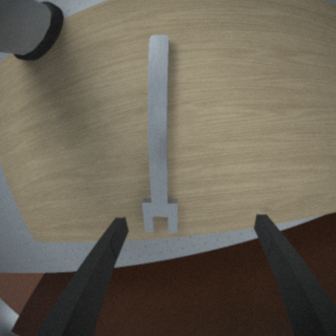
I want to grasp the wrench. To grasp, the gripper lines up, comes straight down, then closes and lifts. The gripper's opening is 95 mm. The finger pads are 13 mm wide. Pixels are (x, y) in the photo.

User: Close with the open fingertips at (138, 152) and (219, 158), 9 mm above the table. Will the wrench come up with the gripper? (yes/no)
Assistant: yes
